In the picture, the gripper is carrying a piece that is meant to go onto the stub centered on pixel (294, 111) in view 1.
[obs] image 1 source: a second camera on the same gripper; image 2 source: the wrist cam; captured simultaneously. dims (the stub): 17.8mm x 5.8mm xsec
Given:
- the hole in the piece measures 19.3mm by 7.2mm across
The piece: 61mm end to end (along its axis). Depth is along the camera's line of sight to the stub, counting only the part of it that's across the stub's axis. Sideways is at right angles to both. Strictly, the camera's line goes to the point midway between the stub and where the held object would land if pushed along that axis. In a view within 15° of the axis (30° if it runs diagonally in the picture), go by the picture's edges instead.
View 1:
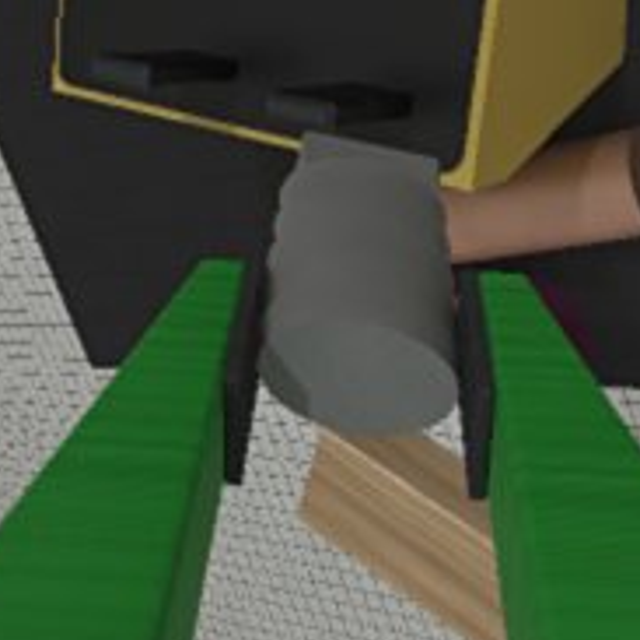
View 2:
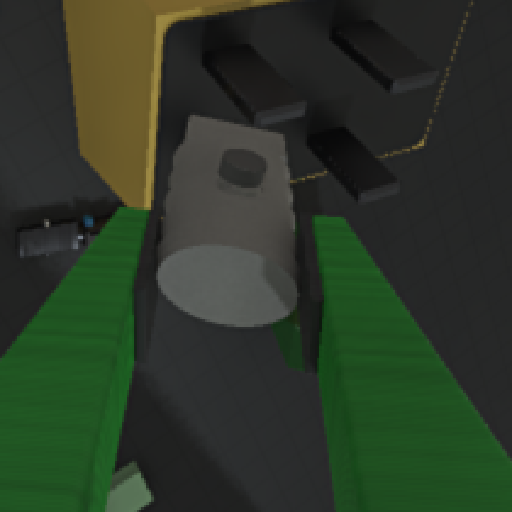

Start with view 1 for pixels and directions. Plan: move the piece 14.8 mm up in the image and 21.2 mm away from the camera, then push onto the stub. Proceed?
Not yet. Swing the piece's tail end 23 deg up in the image and 25 deg away from the camera, pivoting on its leading end. Turn it 10 deg counterclockwise, as seen from its tail end. Then make that move, and guide it straight on.
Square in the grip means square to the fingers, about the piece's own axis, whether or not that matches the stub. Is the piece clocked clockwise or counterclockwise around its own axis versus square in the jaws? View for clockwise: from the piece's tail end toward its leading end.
clockwise
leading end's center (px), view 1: [364, 175]
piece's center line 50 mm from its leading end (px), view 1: [359, 331]
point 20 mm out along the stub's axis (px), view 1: [237, 119]
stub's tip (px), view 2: [282, 117]
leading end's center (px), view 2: [231, 146]
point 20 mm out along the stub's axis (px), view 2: [321, 159]
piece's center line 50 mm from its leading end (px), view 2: [228, 253]
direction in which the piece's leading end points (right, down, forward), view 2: [0.09, -0.37, 0.92]
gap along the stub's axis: 13.1 mm
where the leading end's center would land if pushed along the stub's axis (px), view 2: [209, 117]
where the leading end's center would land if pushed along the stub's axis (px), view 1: [397, 167]
